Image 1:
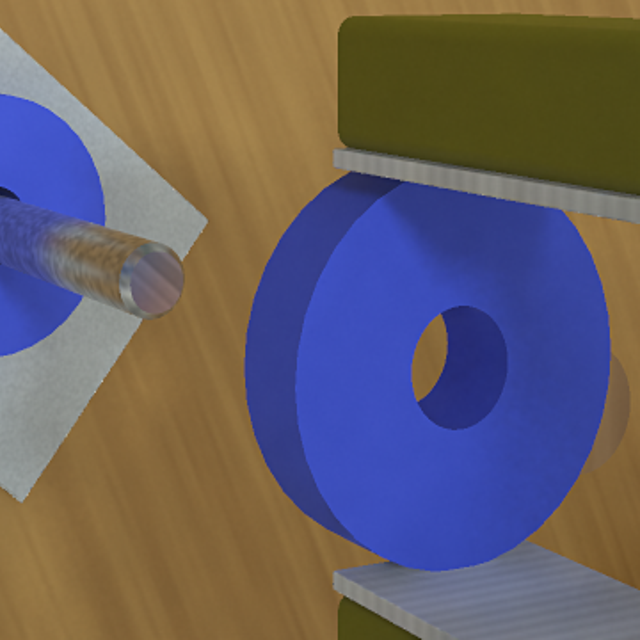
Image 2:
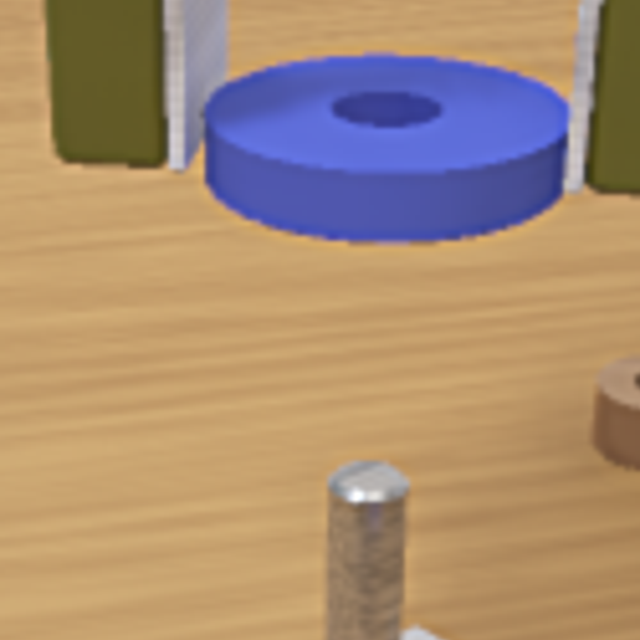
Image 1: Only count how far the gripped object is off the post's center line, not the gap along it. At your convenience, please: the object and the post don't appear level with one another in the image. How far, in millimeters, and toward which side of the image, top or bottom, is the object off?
Toward the top, 1.6 mm

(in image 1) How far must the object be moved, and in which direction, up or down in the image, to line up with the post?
1.6 mm down

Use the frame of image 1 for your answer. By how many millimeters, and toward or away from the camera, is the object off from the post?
4.8 mm away from the camera.

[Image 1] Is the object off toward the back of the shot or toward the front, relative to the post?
Toward the back

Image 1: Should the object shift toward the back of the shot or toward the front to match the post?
Toward the front
